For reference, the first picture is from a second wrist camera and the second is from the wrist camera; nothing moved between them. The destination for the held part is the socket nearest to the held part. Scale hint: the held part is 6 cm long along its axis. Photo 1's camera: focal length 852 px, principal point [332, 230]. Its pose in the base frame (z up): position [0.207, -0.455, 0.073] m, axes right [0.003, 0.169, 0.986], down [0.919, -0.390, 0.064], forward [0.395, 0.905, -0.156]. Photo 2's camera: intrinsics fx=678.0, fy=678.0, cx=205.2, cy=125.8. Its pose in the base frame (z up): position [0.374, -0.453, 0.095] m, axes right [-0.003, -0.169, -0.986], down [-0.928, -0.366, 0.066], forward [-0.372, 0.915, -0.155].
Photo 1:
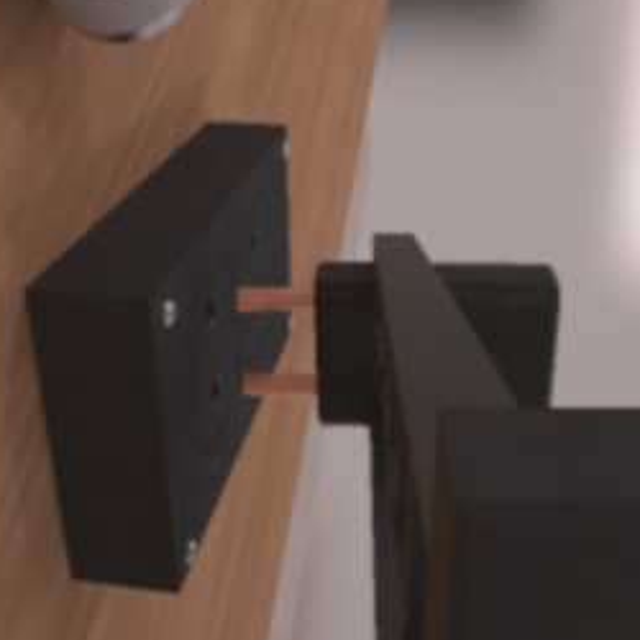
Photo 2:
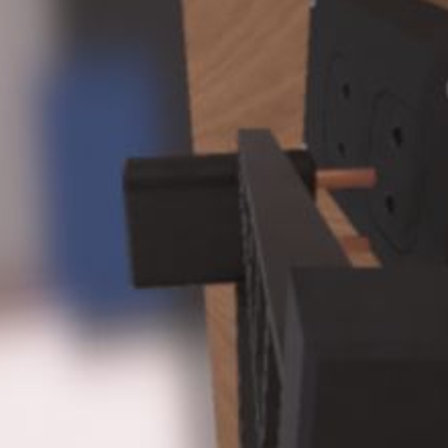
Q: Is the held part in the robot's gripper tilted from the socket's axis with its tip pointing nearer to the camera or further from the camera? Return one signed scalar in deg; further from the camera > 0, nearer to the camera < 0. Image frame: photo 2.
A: -5
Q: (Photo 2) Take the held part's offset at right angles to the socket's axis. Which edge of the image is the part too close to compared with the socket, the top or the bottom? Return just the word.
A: bottom
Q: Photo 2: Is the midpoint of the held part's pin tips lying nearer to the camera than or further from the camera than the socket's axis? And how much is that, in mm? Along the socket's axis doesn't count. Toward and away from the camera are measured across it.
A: 2 mm nearer
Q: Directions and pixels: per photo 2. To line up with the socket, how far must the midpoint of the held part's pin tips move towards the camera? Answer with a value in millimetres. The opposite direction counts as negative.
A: -2
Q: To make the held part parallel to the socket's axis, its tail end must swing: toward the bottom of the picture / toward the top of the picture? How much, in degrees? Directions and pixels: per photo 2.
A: 2 deg down
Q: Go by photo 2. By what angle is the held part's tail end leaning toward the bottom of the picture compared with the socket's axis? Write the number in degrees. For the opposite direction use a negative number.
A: -2
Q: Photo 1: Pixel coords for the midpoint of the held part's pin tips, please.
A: [239, 342]
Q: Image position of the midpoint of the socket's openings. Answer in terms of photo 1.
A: [214, 353]
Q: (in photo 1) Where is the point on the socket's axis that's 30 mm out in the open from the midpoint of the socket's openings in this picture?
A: [357, 365]
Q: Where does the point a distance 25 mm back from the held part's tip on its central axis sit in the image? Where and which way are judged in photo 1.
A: [366, 344]
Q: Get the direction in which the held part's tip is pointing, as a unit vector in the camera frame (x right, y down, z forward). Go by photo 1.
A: [-1.00, -0.01, 0.08]
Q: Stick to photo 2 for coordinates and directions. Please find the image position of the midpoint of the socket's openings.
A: [392, 171]
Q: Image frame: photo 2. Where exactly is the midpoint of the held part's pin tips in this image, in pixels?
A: [371, 211]
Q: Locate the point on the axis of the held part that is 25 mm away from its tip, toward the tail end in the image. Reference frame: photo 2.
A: [271, 216]
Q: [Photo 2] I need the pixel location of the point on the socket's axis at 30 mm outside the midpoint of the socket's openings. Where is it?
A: [277, 181]
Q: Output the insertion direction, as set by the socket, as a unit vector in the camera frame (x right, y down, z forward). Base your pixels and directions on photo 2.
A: [0.99, -0.07, 0.16]
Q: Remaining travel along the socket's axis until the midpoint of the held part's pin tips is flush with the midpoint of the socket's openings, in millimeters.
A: 8 mm
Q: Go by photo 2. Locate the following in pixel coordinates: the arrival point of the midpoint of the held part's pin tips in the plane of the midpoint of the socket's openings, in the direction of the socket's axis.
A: [400, 208]
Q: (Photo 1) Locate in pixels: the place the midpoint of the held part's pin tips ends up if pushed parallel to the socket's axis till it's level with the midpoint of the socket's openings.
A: [202, 339]
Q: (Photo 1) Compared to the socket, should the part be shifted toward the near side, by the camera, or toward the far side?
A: Toward the far side, 9 mm.
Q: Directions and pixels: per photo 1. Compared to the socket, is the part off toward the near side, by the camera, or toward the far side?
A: Toward the near side, 9 mm.
